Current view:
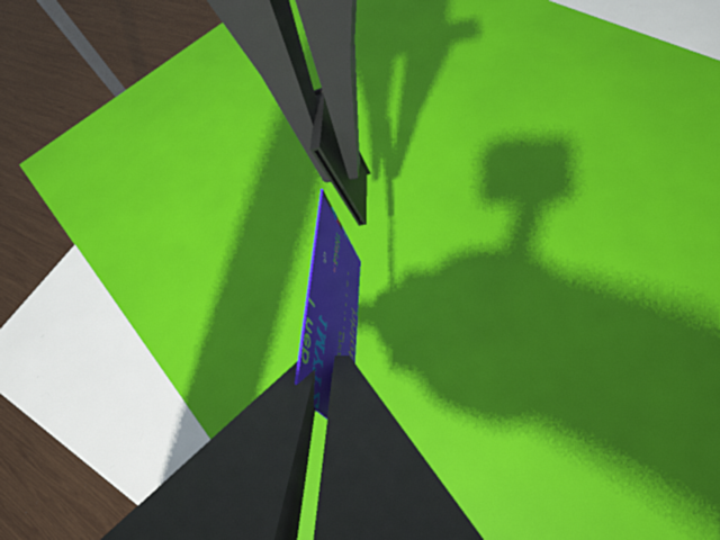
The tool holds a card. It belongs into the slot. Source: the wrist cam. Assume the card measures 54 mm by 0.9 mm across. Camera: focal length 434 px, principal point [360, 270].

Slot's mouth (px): [341, 191]
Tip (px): [343, 228]
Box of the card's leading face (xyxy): [322, 190, 360, 259]
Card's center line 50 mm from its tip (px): [334, 326]
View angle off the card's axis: 51°
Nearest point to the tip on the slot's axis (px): [339, 222]
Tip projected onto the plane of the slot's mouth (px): [344, 197]
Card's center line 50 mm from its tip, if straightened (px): [337, 328]
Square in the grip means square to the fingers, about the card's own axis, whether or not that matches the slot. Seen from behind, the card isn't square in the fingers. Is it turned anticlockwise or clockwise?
anticlockwise
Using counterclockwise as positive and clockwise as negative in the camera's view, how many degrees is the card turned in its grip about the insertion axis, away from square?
+19°
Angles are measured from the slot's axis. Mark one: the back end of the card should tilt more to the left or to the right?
right
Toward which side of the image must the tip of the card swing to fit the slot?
Left
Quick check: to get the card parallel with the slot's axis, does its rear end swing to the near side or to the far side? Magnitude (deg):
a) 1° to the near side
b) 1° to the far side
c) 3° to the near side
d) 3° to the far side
d
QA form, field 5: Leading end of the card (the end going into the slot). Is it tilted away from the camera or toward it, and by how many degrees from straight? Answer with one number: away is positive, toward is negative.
3°
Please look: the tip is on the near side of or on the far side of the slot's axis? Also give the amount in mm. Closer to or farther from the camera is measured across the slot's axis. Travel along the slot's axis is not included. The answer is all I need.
Far side, 4.4 mm
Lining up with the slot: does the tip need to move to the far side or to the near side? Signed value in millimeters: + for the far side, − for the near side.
-4.4
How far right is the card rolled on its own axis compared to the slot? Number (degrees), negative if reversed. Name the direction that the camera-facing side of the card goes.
+4
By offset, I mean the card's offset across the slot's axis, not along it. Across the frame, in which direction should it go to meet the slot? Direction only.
left
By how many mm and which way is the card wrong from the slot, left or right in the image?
1.8 mm right
